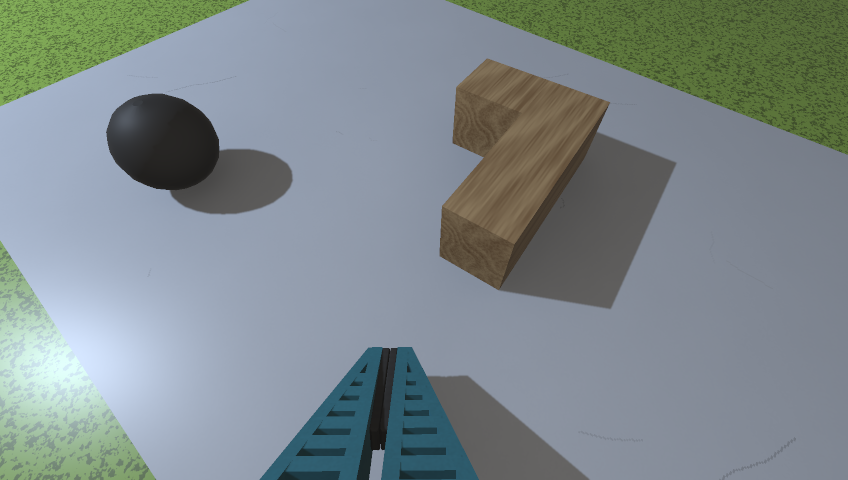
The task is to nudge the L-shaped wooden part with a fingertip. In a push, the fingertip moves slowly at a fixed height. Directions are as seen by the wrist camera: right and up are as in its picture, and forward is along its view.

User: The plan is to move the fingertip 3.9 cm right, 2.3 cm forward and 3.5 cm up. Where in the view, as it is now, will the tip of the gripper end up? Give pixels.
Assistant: (508, 237)

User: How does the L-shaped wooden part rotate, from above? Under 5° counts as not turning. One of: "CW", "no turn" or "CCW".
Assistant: CCW

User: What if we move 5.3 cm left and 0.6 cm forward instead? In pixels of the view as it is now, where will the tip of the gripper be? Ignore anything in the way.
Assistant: (216, 350)

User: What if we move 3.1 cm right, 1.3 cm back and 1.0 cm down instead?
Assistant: (506, 412)
